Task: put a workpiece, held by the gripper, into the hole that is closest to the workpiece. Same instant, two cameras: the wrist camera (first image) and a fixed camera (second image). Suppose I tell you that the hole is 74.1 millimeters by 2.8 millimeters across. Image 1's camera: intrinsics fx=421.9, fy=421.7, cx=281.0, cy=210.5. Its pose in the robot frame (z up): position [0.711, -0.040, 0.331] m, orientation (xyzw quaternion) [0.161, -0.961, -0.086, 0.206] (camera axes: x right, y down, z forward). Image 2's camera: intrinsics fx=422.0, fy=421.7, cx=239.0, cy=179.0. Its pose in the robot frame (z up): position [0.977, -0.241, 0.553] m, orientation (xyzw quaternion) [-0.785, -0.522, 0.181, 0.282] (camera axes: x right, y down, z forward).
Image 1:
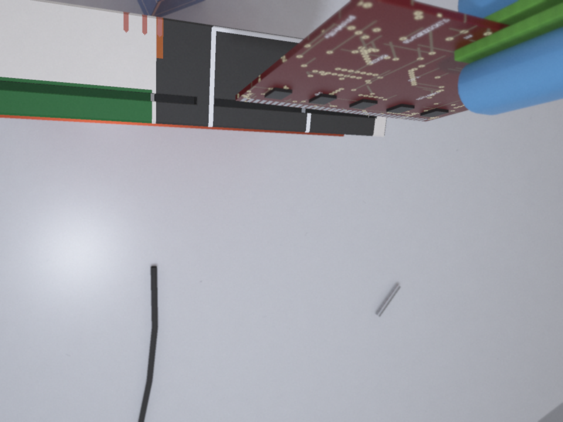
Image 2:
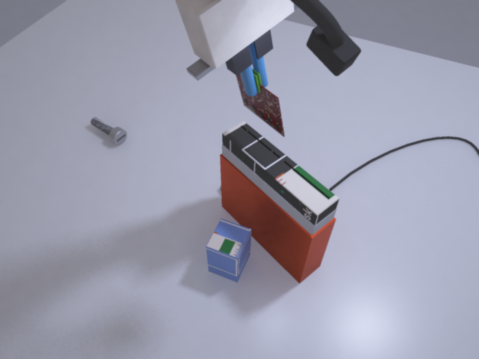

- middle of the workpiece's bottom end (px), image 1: (340, 109)
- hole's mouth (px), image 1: (302, 109)
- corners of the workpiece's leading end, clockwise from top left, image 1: (240, 95), (422, 117), (422, 121), (240, 101)
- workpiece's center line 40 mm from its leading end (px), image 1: (426, 74)
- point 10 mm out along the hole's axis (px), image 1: (312, 109)
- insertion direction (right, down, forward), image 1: [-0.37, -0.23, 0.90]
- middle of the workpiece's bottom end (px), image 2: (263, 120)
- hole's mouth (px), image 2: (260, 141)
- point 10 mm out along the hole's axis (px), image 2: (260, 135)
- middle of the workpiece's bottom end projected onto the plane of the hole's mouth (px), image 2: (262, 142)
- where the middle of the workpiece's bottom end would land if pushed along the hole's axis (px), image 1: (294, 108)
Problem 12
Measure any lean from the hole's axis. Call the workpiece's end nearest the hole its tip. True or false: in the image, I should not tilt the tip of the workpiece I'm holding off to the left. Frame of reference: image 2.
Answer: False
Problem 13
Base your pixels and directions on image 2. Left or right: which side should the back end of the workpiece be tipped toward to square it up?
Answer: Right
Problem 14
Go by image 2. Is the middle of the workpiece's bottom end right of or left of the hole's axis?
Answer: right
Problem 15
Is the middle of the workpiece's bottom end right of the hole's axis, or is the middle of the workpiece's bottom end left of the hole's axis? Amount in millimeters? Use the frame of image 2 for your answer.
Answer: right, 2.5 mm
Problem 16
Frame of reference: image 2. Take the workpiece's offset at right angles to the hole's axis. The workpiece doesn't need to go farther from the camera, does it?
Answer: Yes, it does.
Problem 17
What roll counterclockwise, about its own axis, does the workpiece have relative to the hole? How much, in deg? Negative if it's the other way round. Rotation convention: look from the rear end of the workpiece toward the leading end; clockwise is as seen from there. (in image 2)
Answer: -1.2
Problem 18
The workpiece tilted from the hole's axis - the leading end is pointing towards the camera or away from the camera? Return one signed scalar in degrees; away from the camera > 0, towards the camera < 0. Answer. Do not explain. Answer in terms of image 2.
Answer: +8.3
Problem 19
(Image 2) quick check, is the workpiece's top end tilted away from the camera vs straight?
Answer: no
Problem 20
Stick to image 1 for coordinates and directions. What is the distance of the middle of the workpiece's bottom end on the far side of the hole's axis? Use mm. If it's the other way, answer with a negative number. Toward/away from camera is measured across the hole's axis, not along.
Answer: -3.5
